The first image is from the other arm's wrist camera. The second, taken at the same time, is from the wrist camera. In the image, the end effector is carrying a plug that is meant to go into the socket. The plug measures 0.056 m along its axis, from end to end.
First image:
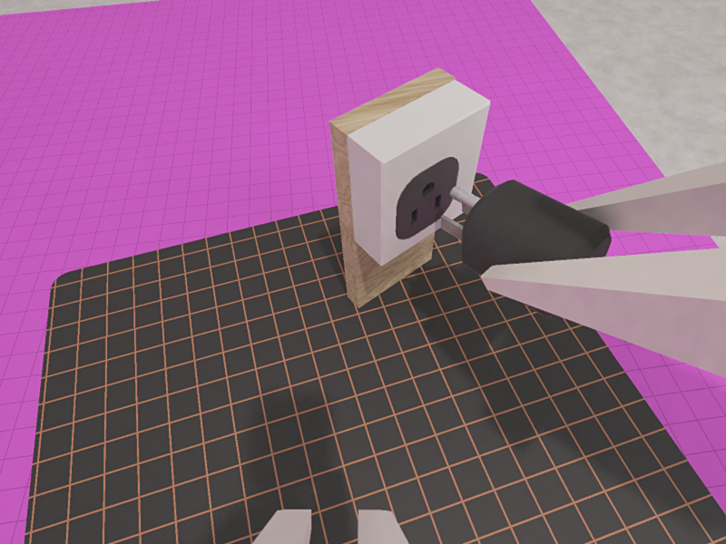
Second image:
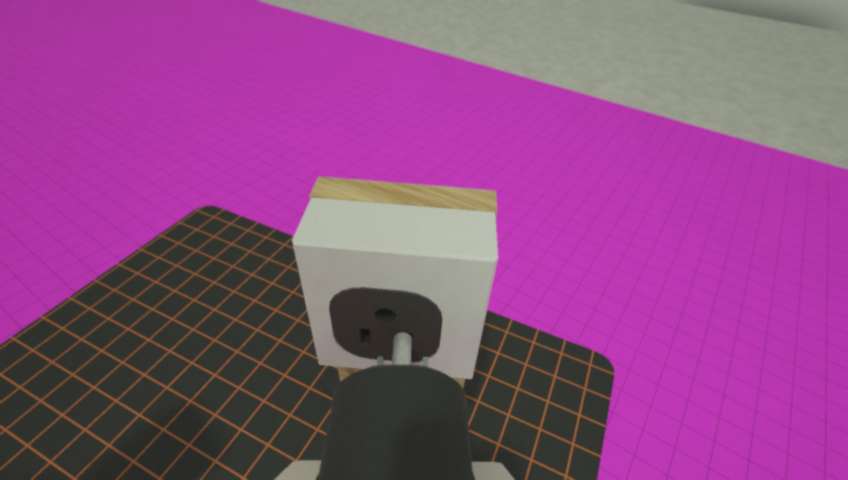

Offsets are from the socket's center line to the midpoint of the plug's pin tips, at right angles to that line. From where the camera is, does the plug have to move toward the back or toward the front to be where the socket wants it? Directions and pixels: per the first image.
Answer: front
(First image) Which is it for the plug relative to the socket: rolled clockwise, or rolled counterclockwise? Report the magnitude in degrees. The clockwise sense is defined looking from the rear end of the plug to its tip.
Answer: Counterclockwise, 1°
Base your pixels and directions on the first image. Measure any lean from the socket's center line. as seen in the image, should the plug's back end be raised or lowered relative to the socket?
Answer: it should be lowered.
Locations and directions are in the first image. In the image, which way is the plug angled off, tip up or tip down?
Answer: Tip down
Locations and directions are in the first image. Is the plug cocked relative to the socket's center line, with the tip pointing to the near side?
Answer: No
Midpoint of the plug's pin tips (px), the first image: [452, 202]
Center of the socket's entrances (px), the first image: [427, 200]
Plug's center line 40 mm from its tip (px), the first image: [542, 253]
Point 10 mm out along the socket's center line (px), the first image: [445, 214]
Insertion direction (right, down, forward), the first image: [-0.62, -0.62, 0.48]
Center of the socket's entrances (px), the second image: [385, 328]
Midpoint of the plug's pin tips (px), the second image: [402, 351]
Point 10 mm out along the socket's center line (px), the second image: [380, 357]
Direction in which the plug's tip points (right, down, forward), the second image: [0.00, -0.59, 0.80]
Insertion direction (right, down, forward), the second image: [0.08, -0.66, 0.74]
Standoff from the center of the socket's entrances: 8 mm
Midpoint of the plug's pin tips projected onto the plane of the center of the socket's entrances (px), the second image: [406, 328]
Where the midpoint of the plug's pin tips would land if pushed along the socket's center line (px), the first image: [438, 192]
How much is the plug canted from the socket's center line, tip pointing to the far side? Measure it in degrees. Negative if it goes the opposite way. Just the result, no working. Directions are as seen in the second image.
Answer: 6
